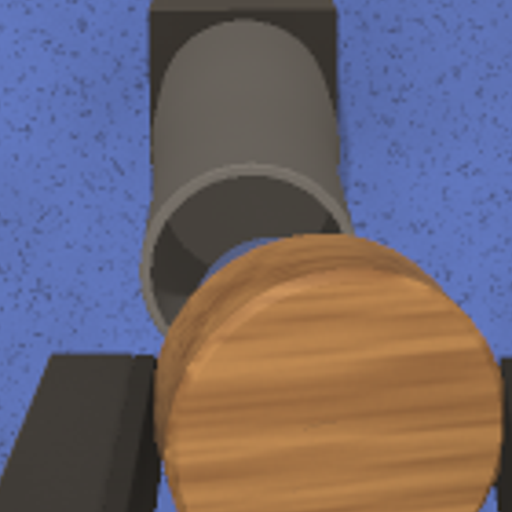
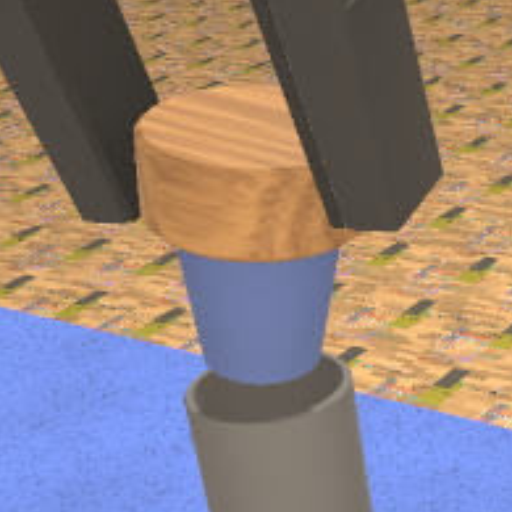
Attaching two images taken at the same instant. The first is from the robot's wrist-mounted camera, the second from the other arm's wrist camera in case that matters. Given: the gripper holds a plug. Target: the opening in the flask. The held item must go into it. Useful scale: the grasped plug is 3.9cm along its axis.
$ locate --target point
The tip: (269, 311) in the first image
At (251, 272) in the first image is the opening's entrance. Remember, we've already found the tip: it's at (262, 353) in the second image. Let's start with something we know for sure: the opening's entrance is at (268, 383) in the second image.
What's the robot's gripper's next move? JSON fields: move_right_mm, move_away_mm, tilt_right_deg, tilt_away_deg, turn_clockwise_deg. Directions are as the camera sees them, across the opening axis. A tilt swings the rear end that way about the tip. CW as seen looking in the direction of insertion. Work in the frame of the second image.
{"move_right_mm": 0.0, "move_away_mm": 3.5, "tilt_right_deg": -8, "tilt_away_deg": 6, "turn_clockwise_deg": 0}
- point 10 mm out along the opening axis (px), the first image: (252, 298)
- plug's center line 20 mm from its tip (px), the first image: (303, 371)
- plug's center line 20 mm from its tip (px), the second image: (258, 242)
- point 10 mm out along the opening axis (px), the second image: (258, 330)
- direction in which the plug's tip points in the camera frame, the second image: [-0.06, 0.80, 0.59]
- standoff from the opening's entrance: 7 mm
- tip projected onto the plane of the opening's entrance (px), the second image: (269, 392)
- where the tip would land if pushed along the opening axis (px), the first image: (267, 292)
